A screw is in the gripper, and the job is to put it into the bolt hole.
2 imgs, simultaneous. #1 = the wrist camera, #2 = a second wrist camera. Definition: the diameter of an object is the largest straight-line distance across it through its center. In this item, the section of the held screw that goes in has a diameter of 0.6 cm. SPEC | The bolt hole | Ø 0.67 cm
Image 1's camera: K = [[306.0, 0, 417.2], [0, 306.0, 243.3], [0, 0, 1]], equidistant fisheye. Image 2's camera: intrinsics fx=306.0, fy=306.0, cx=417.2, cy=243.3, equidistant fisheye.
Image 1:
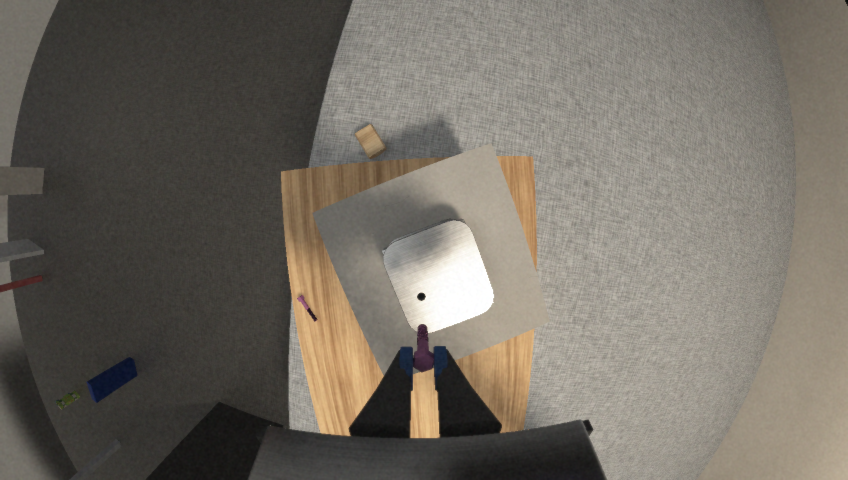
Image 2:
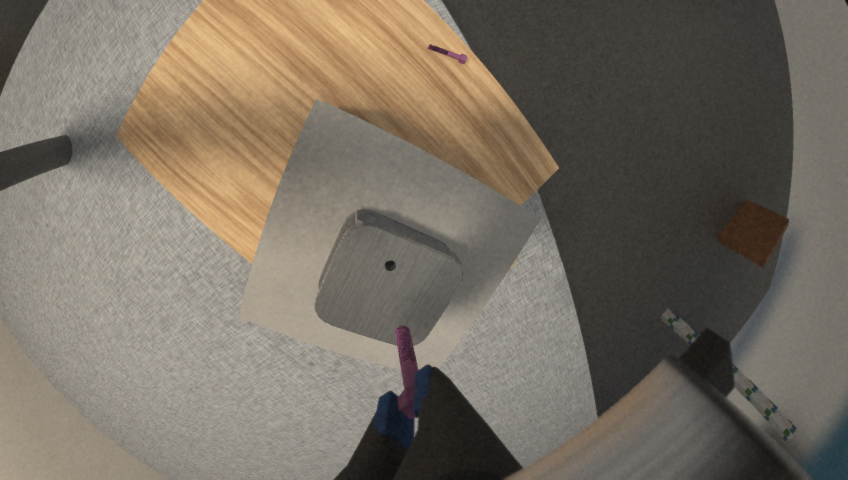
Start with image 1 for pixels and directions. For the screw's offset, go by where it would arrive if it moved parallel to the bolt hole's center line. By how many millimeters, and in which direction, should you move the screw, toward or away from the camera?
1.7 mm toward the camera
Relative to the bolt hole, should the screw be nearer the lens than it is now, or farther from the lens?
Nearer
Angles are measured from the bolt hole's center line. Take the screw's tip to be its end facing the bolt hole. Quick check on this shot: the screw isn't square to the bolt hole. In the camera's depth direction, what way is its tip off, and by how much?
Toward the camera, 2.3°
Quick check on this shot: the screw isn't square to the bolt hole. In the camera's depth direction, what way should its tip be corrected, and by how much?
Away from the camera, 2.3°
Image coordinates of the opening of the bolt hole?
(421, 296)
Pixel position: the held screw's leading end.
(422, 328)
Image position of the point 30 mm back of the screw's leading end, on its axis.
(423, 353)
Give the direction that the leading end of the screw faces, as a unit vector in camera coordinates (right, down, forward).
[0.00, -0.16, 0.99]
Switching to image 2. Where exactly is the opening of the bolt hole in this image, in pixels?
(390, 265)
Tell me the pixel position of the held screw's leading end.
(402, 331)
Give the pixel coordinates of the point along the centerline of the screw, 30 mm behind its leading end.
(413, 387)
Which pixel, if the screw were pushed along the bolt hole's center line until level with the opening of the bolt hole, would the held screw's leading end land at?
(388, 263)
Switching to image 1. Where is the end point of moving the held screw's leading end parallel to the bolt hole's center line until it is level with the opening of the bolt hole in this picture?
(421, 298)
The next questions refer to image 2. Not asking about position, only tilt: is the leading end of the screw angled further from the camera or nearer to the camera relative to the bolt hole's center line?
further
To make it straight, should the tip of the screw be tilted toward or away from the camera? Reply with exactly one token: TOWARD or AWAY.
TOWARD
